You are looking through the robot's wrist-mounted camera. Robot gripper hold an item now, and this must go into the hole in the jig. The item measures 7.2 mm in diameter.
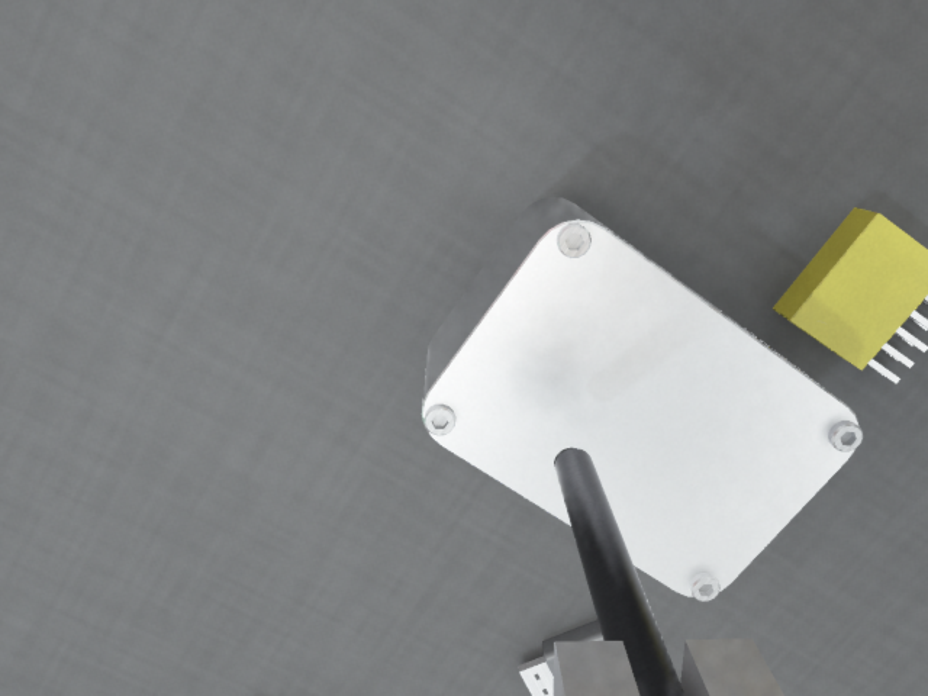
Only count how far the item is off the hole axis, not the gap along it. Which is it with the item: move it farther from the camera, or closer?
Move it farther from the camera, 11 mm.

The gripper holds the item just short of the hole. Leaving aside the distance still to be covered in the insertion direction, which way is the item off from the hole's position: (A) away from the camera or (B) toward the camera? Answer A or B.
B
